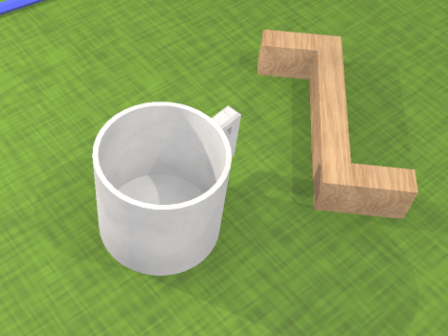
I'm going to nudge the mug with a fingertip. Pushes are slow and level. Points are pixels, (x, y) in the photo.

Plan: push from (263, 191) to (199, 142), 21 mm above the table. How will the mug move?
It slides, and turns counterclockwise by about 30° (seen from above).
